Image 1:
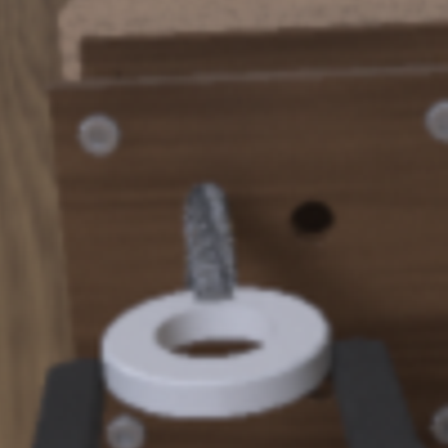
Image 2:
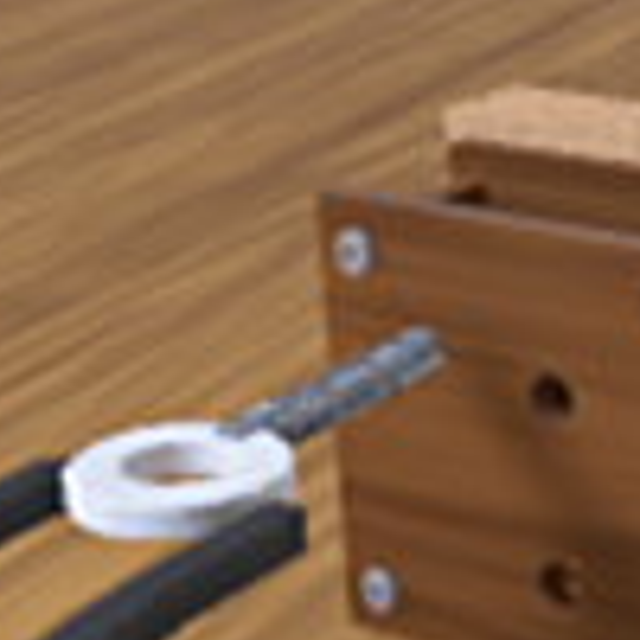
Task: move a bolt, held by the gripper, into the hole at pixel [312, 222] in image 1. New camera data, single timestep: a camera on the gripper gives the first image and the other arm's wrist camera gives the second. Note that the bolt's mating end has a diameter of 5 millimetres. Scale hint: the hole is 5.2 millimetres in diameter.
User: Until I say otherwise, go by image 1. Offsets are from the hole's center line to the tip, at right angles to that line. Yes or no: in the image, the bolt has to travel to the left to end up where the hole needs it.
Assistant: No
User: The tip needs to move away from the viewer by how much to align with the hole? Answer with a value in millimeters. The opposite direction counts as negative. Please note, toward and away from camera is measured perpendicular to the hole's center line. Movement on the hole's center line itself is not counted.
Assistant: 3.1
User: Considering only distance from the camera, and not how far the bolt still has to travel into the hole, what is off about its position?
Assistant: It is too close to the camera
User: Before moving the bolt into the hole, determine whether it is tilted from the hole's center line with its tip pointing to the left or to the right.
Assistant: Left
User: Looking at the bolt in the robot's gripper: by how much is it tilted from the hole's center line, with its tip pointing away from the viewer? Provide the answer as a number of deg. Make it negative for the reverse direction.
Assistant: 1
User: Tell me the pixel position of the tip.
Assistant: (206, 203)
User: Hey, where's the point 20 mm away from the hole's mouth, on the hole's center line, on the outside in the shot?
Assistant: (312, 293)
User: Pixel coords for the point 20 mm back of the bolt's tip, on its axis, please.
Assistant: (211, 271)
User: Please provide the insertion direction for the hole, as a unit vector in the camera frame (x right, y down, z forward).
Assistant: [0.04, -0.30, 0.95]
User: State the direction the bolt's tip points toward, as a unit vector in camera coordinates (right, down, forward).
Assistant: [-0.05, -0.28, 0.96]
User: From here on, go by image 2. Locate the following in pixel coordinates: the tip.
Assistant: (422, 350)
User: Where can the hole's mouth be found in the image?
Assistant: (551, 400)
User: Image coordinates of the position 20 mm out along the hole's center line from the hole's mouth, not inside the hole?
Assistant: (422, 466)
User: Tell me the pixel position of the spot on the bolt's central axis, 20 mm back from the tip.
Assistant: (300, 415)
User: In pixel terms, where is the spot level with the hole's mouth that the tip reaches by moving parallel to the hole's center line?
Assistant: (457, 334)
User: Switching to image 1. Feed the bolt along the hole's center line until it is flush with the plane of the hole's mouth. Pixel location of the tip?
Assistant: (210, 186)
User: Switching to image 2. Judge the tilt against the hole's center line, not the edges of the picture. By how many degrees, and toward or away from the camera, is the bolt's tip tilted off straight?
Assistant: 5 degrees, away from the camera.
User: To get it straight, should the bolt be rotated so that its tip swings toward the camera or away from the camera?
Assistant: Toward the camera
